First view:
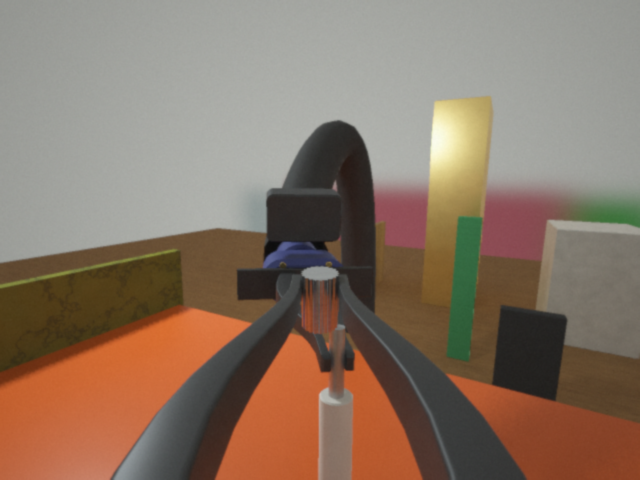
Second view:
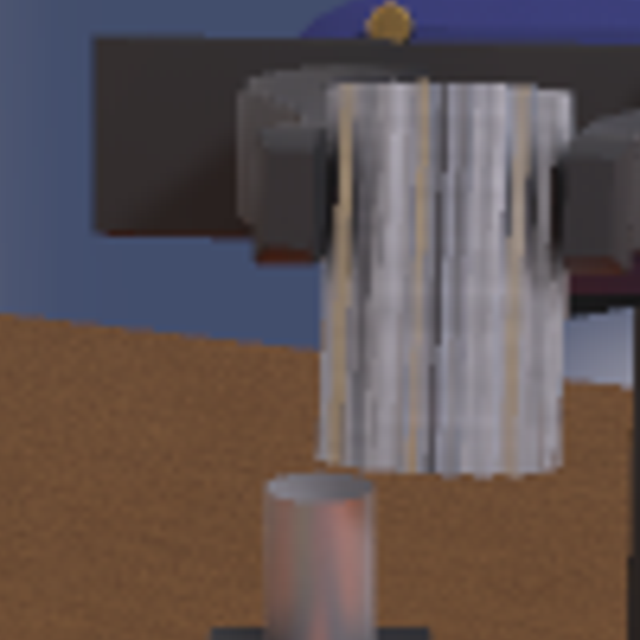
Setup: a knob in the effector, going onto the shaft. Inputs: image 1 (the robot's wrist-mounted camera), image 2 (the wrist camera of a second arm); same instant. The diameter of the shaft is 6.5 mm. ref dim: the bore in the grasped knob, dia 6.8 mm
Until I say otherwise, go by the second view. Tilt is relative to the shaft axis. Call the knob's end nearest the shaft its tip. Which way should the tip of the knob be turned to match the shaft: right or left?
Right
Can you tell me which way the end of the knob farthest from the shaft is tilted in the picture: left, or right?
Right
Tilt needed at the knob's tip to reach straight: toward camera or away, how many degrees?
Away, 11°
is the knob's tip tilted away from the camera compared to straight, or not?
no
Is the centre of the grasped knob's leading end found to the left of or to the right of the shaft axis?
Right
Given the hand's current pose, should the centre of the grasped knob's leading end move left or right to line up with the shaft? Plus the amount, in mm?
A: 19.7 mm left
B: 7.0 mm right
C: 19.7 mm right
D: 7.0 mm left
D
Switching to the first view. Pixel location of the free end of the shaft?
(337, 327)
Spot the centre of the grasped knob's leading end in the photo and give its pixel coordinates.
(319, 324)
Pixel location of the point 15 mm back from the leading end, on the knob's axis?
(320, 289)
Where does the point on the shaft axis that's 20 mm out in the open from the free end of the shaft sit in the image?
(337, 278)
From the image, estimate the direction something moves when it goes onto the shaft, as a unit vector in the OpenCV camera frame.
[-0.01, 1.00, 0.10]
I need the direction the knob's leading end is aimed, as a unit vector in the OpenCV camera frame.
[0.00, 0.96, 0.28]
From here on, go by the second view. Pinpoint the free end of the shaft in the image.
(319, 486)
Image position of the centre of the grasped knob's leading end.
(437, 463)
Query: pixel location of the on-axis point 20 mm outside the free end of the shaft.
(319, 152)
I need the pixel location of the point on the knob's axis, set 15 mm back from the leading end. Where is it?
(446, 210)
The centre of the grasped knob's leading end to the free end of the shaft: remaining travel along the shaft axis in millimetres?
1.5 mm
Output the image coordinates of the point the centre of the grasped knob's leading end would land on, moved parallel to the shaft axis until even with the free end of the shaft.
(436, 487)
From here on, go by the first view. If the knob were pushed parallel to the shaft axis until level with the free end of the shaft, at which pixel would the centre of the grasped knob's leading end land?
(319, 327)
